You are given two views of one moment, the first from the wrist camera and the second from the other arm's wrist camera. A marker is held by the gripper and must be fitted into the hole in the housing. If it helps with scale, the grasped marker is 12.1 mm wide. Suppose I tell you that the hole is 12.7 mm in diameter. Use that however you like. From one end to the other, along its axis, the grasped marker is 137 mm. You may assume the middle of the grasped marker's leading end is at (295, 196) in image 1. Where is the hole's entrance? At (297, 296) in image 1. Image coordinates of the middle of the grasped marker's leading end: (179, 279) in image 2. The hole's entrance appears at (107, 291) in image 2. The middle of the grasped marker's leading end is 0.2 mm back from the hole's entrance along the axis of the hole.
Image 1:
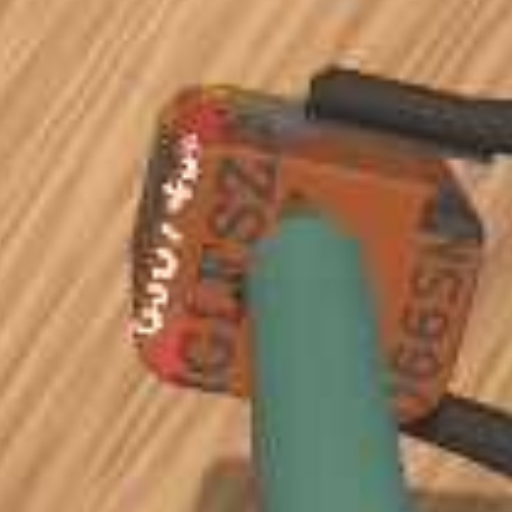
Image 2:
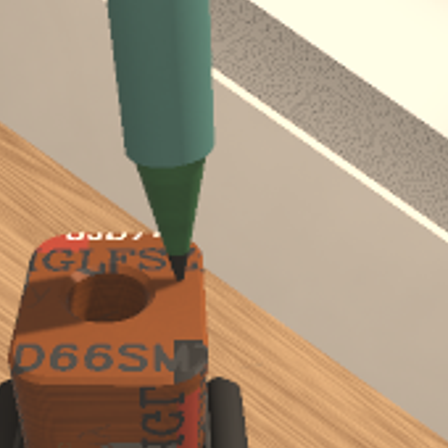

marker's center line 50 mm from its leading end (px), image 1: (319, 401)
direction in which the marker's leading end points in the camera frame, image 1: [0.00, -0.34, 0.94]
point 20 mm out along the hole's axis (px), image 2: (99, 172)
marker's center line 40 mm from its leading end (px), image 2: (158, 1)
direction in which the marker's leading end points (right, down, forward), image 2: [0.11, 0.74, 0.66]
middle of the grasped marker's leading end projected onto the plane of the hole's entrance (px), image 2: (179, 280)
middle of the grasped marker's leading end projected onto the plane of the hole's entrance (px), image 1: (295, 195)
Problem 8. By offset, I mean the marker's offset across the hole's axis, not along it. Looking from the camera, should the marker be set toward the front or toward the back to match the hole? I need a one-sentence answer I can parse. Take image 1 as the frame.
It should be set toward the back.
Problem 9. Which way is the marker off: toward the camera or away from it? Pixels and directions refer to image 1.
Toward the camera, 11.2 mm.
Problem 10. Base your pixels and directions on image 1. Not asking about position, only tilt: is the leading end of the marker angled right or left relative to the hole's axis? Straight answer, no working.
right
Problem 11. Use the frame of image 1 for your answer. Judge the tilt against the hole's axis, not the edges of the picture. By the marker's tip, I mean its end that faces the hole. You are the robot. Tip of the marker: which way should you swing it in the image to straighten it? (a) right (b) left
b
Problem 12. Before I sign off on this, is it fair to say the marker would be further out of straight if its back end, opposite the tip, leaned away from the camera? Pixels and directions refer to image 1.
Yes
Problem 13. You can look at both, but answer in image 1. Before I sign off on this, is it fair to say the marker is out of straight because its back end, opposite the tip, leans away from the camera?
Yes
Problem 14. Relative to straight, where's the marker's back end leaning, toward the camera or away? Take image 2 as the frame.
It's leaning away from the camera.
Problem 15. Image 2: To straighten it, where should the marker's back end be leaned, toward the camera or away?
It should be leaned toward the camera.
